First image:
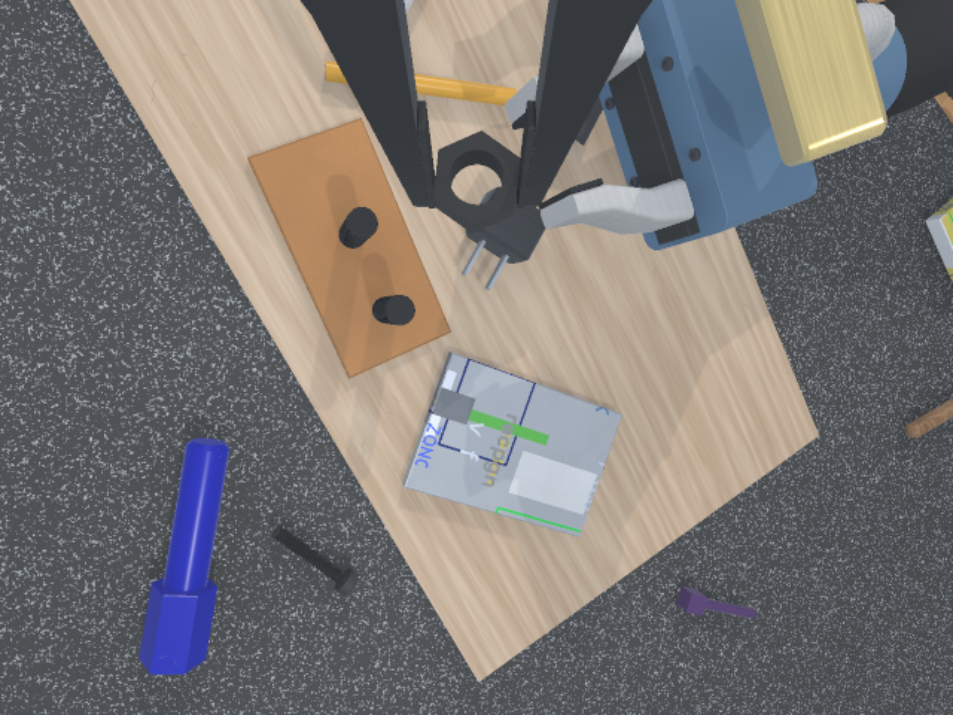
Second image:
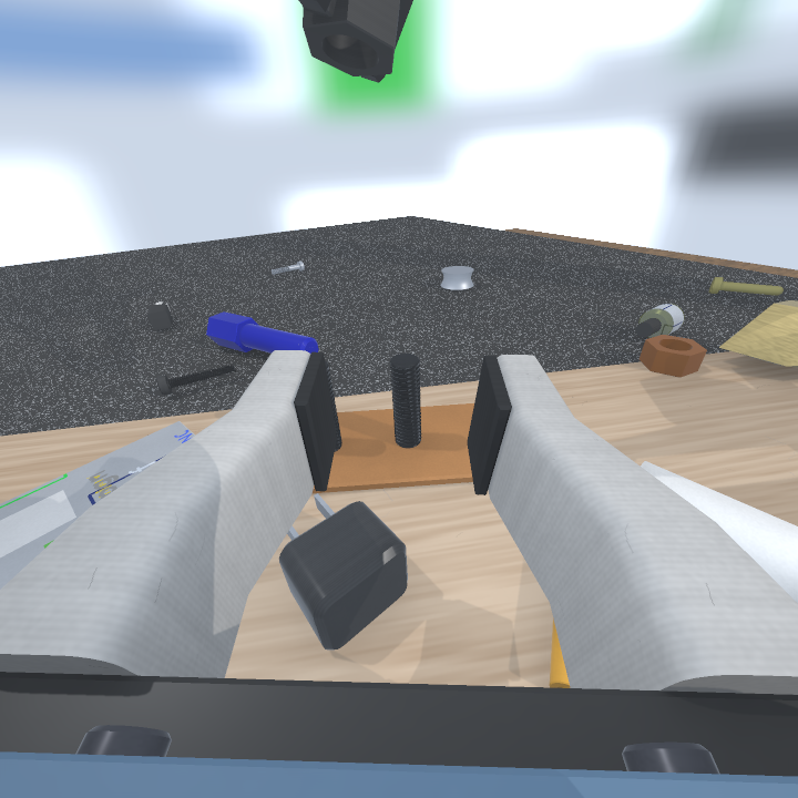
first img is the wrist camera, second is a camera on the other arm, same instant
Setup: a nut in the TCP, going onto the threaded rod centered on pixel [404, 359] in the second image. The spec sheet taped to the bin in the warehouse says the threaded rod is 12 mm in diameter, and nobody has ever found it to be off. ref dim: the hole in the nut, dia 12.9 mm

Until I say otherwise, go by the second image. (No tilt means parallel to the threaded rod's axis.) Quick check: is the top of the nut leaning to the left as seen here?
No.
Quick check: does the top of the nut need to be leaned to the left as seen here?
Yes.
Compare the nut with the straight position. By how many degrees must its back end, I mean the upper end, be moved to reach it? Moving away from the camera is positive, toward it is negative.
-13°
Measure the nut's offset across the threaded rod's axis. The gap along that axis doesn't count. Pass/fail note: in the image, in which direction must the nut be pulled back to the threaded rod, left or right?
Right
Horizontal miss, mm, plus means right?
-9.6 mm
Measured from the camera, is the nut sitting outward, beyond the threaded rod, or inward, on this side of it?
Inward
